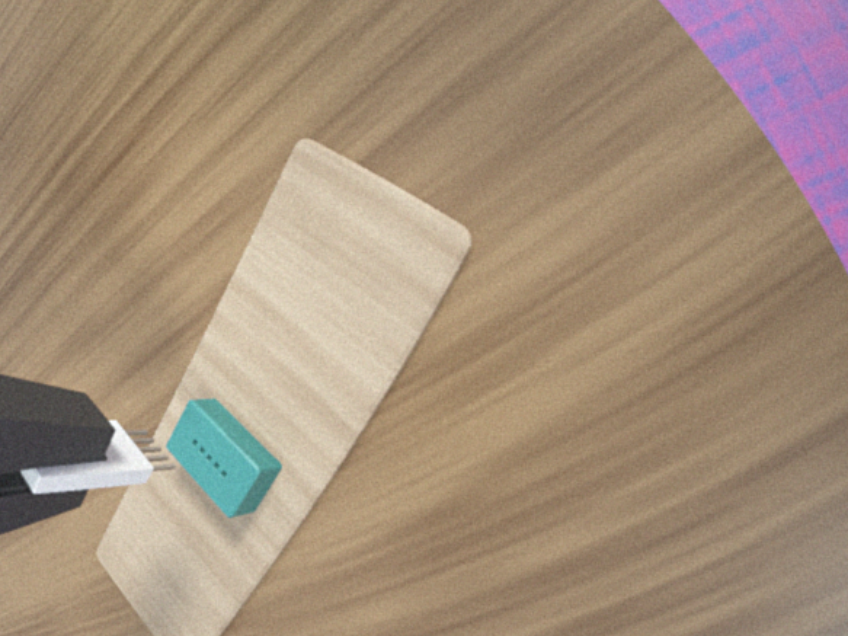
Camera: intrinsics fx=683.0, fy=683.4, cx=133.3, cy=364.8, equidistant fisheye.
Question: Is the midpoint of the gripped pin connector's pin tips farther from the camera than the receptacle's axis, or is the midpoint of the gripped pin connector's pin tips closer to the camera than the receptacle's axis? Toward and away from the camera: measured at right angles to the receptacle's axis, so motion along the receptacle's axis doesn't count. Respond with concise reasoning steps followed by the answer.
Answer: Tip at [160, 449], receptacle at [208, 458]
Gap along the axis ≈ 15.7 mm
Pushed straight in, it lands at [215, 442]
Its miss has a component of 8.9 px closer to the camera
Scale that way ≈ 3.52 px/mm
Offset = 8.9 / 3.52 = 2.5 mm
Answer: Closer
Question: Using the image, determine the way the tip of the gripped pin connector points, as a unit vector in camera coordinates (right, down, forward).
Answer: [0.78, 0.03, 0.63]
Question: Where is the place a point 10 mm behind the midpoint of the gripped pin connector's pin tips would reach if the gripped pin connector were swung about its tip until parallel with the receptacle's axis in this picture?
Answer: [119, 453]
